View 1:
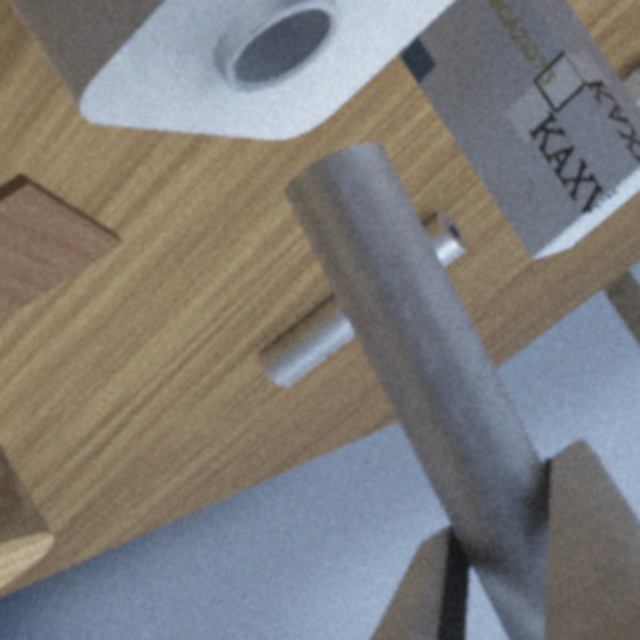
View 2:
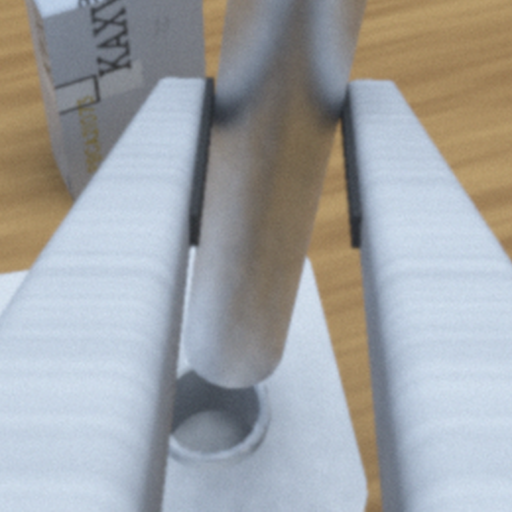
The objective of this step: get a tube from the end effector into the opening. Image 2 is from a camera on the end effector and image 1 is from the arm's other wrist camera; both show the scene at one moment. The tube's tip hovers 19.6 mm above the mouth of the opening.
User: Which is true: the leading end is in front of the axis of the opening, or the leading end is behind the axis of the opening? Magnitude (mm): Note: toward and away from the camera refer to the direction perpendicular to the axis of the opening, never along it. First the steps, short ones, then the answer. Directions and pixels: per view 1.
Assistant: View 1: leading end at [334, 171], opening at [285, 50]
View 2: leading end at [234, 342], opening at [211, 406]
Let g be the gap along the axis, d the offset away from view 1's camera, and s the offset to the right in view 1
s ≈ -4.0 mm
In view 1 it looks 18.7 mm out along the axis: 0.91 g + 0.42 d = 18.7
In view 2 it looks 10.2 mm out along the axis: 0.48 g + 0.83 d + 0.27 s = 10.2
Solving: g = 19.5 mm, d = 2.3 mm
Answer: 2.3 mm behind
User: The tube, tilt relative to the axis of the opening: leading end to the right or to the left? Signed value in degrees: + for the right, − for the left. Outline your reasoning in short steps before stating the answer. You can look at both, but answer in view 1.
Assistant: Leading end at [334, 171]
50 mm back along its center line: [476, 453]
If it were straight, that would be at [506, 436]
The difference has a component of 34.9 px to the left
At about 6.35 px/mm, that's 34.9 / 6.35 = 5.5 mm
Its tail end leans asin(5.5 / 50) = 6° that way, so its leading end points to the right
Answer: +6
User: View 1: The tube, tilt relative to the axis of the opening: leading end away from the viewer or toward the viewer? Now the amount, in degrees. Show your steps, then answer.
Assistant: If it were straight, the tube would be seen about 71° from end-on
It's seen about 73° from end-on
Its tail end leans 73 - 71 = 2° away from the viewer, so its leading end points toward the viewer
Answer: 2° toward
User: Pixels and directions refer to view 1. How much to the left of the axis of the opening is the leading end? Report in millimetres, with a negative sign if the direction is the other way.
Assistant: +4.0
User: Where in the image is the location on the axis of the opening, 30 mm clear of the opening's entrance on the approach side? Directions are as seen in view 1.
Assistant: [388, 209]
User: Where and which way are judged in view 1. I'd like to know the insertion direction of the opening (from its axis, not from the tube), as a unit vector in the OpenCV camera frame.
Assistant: [-0.55, -0.84, 0.03]
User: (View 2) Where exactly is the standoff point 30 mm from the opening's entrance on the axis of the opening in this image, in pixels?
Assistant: [206, 315]
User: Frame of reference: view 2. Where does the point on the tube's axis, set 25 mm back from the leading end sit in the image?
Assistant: [249, 258]
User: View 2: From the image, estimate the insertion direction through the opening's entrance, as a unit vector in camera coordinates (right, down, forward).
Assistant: [-0.02, 0.70, 0.71]
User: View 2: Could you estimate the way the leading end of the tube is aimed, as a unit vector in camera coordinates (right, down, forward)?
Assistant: [-0.13, 0.69, 0.71]
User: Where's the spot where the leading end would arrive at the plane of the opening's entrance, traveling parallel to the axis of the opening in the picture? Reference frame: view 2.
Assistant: [235, 400]
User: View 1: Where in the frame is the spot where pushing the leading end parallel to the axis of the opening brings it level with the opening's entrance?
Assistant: [267, 69]
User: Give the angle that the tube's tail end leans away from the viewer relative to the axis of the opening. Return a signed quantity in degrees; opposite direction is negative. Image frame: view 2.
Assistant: -1
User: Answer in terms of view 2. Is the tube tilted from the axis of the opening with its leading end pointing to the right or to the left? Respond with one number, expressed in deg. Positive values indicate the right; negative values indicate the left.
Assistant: -6
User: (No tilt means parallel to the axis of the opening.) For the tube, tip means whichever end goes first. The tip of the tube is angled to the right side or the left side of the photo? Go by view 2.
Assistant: It is angled to the left side.
